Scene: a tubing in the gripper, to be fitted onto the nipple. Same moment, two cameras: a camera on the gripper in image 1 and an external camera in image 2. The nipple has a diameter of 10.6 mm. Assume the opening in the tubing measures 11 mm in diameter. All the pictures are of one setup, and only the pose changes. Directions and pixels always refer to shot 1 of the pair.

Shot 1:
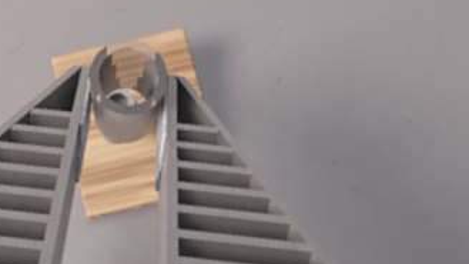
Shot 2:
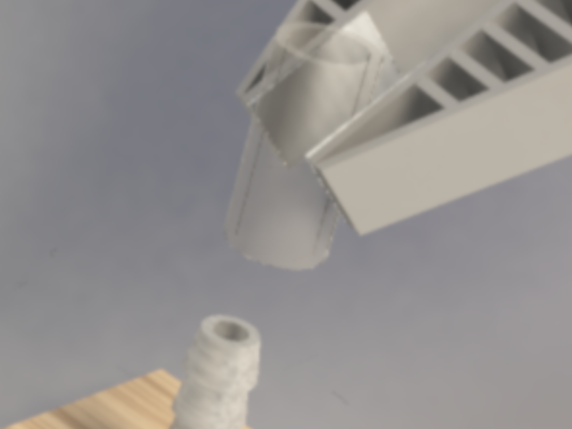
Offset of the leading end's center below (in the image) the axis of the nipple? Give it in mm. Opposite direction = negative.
5
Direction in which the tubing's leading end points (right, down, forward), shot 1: [0.01, 0.24, 0.97]

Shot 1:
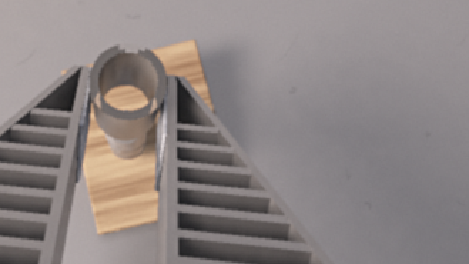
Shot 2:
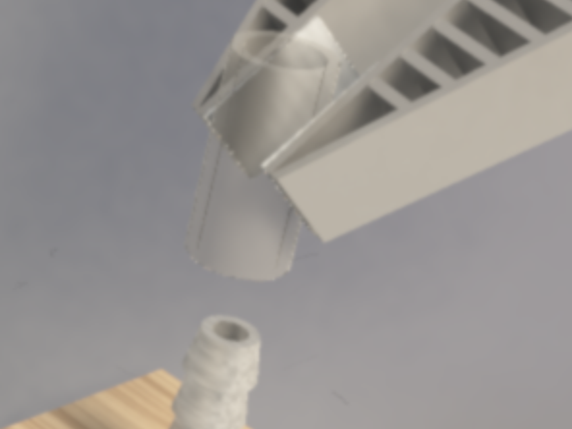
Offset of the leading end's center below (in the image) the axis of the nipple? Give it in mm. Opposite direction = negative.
-2
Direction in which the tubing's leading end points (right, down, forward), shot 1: [0.01, 0.19, 0.98]

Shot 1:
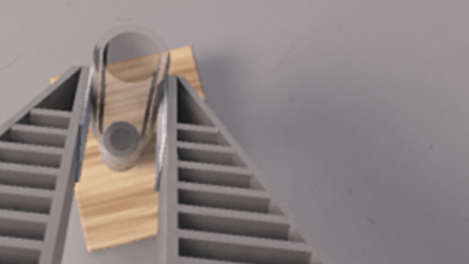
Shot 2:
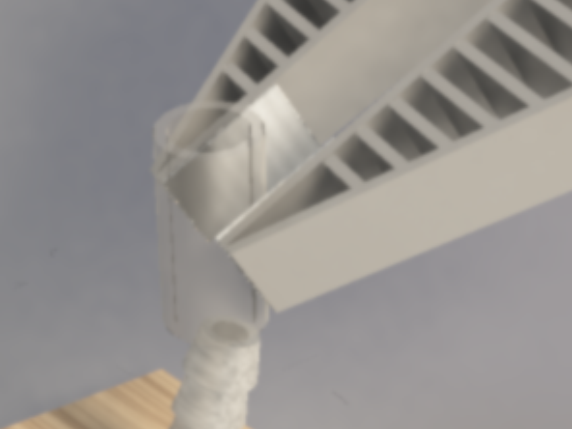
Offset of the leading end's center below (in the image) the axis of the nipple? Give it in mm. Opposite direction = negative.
-3
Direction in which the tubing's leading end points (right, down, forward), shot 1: [-0.04, 0.45, 0.89]

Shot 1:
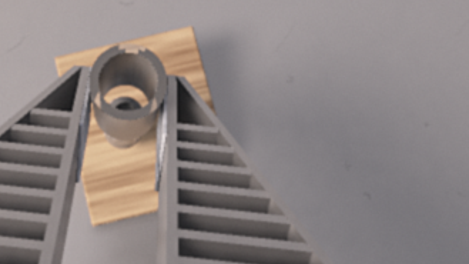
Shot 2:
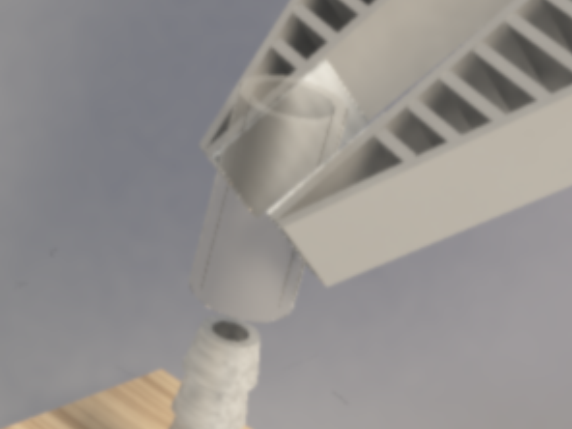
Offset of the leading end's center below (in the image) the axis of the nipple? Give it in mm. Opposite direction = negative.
0
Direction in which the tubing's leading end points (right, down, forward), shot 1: [0.01, 0.19, 0.98]

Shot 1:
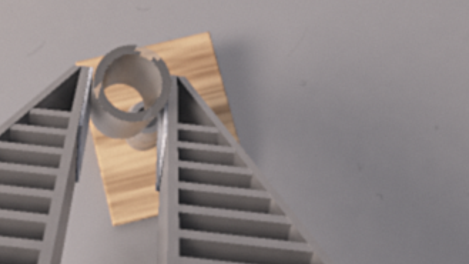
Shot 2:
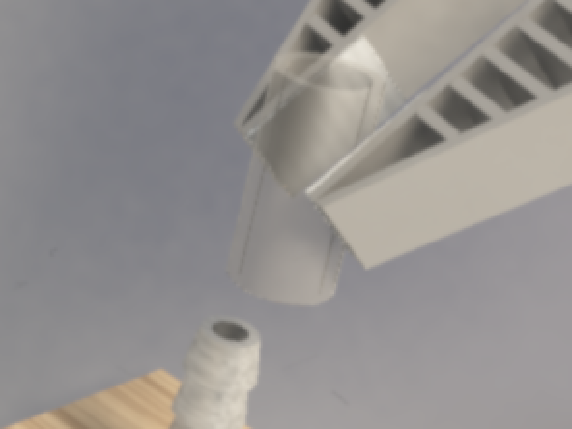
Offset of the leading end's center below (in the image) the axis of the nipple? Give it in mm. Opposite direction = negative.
0
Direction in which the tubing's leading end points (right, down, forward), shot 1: [-0.05, 0.17, 0.98]

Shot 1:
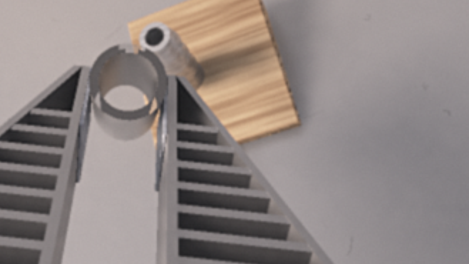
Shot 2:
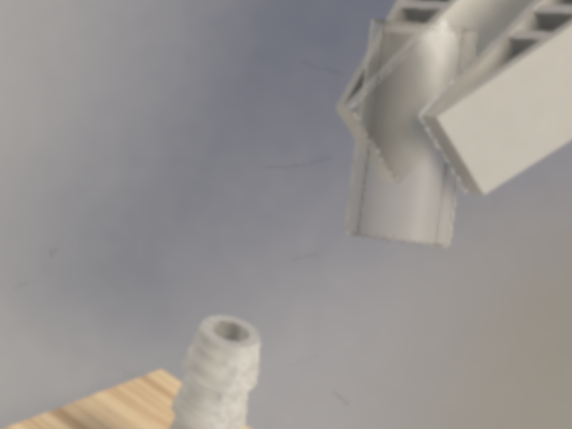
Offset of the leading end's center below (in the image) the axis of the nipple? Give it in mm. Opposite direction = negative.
24
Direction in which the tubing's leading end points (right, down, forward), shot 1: [0.01, 0.19, 0.98]
